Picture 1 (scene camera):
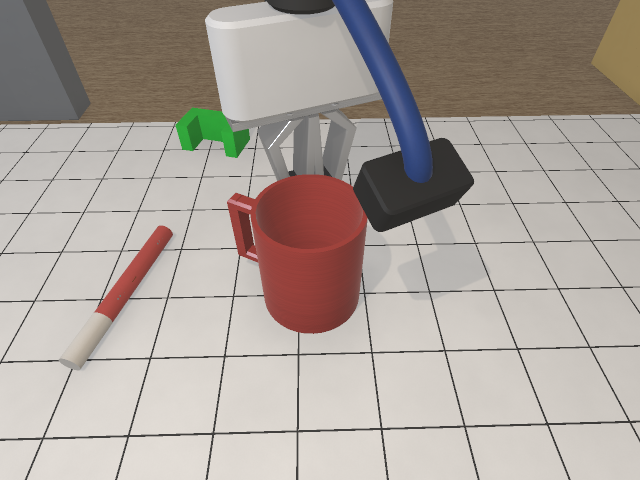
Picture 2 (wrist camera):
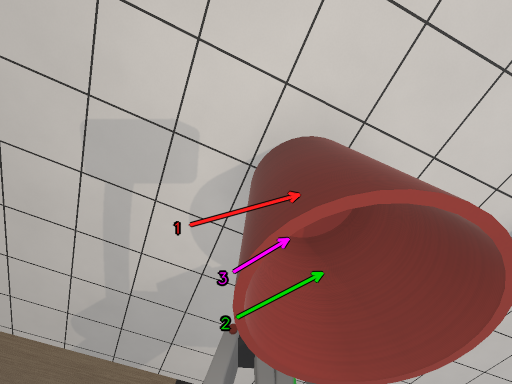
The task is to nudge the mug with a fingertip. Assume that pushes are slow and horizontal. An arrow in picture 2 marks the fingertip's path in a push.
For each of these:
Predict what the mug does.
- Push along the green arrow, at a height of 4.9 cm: It slides, and turns counterclockwise by about 30° (seen from above).
